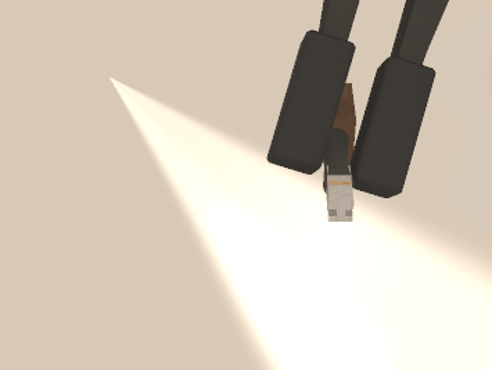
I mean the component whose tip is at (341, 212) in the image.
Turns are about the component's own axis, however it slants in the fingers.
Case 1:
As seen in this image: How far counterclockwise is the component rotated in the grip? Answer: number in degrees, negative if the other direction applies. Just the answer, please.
15
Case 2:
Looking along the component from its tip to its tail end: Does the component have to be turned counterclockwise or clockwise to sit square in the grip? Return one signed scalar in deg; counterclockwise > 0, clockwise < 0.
-15
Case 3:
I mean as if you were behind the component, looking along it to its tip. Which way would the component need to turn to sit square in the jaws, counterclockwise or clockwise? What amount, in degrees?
Counterclockwise, 15°
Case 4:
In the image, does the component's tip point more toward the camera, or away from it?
Toward
